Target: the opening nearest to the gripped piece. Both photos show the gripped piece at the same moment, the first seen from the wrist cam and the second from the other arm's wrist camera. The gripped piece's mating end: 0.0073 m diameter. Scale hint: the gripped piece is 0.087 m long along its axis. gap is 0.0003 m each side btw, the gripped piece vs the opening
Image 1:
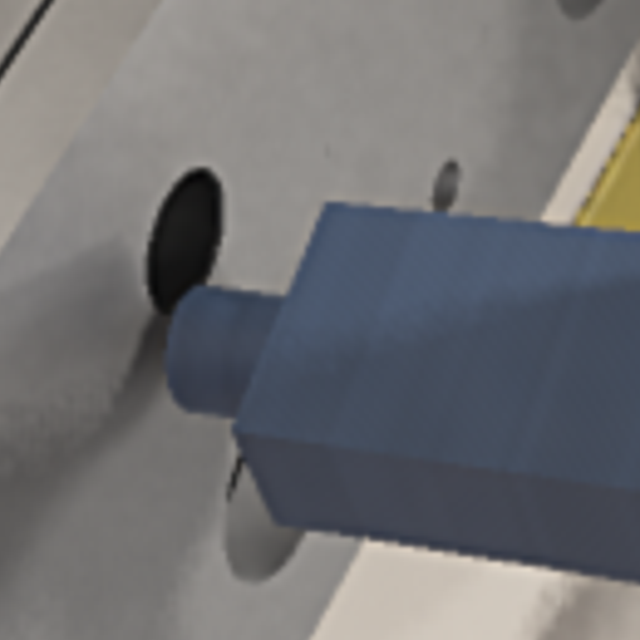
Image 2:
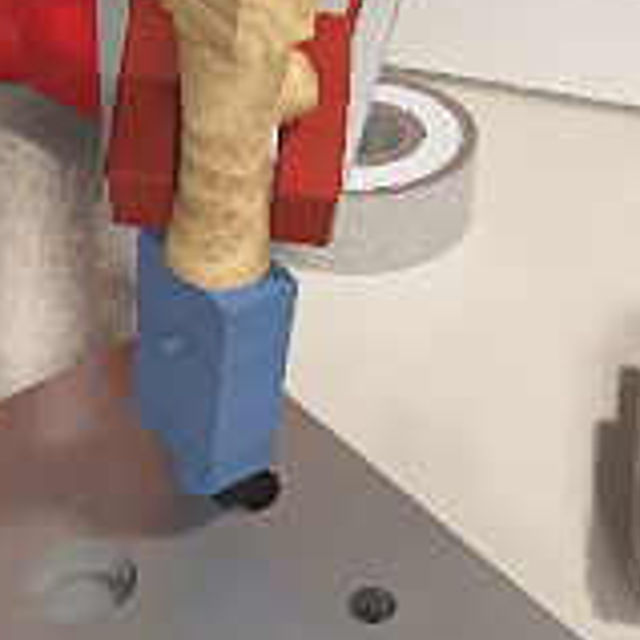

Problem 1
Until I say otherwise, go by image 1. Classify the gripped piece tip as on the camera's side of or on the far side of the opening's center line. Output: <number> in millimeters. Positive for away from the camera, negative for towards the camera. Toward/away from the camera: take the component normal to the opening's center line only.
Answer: 1.2
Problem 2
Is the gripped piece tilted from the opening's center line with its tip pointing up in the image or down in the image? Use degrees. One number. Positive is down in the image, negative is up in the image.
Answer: 8.1
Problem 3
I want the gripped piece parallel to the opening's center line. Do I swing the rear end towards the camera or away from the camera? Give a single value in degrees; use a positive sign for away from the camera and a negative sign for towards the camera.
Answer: -1.6
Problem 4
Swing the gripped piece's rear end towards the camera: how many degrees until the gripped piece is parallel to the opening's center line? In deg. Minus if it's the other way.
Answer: 1.6
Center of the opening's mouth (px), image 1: (185, 241)
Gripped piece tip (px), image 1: (193, 348)
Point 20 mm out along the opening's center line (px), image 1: (505, 330)
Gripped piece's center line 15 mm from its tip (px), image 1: (440, 380)
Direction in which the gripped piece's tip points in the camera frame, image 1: [-0.91, -0.11, 0.40]
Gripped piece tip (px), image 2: (199, 474)
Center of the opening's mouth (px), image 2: (246, 488)
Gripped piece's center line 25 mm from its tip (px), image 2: (211, 323)
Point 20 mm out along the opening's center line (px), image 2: (238, 362)
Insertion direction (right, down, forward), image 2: [0.05, 0.72, 0.70]
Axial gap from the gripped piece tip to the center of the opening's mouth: 1.7 mm
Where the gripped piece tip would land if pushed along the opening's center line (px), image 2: (200, 484)
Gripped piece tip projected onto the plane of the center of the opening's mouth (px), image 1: (167, 340)
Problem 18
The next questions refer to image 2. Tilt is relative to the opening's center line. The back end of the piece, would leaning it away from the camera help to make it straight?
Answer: Yes
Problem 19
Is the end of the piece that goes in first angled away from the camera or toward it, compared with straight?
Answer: away
